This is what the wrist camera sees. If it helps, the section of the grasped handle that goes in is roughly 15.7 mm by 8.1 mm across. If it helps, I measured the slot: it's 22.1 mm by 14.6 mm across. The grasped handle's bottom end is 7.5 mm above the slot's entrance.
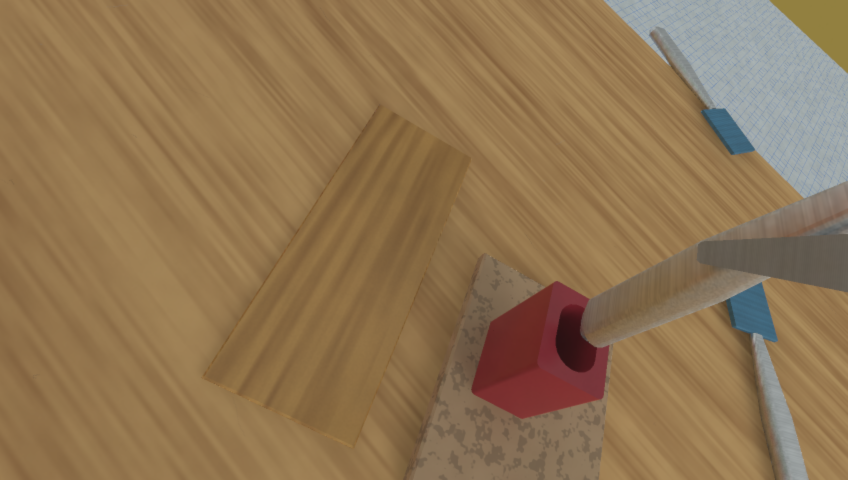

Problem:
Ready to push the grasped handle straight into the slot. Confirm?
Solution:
Yes. It's lined up and straight, so guide it straight in.
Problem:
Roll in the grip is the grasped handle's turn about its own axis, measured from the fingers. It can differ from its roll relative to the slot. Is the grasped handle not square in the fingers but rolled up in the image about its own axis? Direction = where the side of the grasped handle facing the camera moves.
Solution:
yes
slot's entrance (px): (577, 337)
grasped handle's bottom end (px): (588, 326)
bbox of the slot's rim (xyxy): [555, 304, 598, 372]
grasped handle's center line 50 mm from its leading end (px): (749, 252)
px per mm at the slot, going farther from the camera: 2.4
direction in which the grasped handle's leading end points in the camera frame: [-0.37, 0.45, 0.81]
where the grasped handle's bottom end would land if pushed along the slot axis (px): (571, 333)
